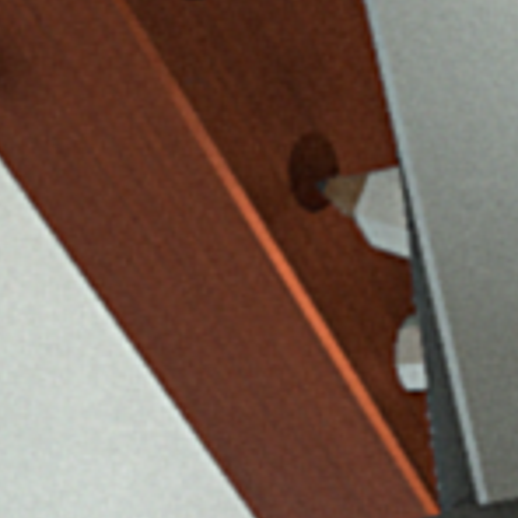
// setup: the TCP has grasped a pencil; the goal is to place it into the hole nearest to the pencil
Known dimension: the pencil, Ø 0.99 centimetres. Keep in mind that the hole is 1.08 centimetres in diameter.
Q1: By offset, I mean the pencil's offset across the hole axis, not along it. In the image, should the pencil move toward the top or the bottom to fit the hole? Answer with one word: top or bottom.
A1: top
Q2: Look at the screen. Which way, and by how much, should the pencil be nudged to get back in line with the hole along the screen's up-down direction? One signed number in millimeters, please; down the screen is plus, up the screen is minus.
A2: -1.7 mm
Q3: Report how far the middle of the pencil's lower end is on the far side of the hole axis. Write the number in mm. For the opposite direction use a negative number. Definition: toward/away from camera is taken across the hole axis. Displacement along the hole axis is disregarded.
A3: 0.5
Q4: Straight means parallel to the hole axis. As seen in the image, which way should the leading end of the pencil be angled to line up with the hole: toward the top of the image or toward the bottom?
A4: bottom
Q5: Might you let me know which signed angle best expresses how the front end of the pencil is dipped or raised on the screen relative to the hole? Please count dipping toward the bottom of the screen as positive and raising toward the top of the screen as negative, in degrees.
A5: -13.1°
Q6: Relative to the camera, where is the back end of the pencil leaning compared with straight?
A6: Toward the camera
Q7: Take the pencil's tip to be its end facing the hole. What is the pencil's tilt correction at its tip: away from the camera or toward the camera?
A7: The tip needs 17.1° toward the camera.
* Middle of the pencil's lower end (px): (319, 184)
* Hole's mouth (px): (314, 171)
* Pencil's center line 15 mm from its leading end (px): (389, 205)
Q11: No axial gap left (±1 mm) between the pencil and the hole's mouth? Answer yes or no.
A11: Yes
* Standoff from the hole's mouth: 0.3 mm
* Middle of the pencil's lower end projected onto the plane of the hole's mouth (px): (317, 184)
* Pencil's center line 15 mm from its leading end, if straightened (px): (413, 174)
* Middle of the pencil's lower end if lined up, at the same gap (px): (316, 171)
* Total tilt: 21.4°
